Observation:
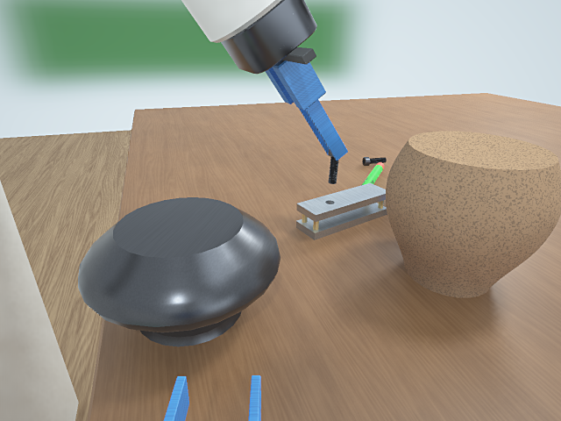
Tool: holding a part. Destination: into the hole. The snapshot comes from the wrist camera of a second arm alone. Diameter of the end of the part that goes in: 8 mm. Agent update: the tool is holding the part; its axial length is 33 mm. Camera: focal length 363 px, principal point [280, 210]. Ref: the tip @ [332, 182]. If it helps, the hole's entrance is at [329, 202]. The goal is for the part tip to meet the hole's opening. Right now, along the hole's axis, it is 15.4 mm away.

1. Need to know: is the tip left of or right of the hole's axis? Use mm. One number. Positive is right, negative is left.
0.8
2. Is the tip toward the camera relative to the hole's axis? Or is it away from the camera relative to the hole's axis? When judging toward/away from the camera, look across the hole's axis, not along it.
Away
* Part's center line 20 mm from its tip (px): [334, 162]
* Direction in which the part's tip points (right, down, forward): [-0.04, 0.91, 0.40]
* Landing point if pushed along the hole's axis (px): [331, 197]
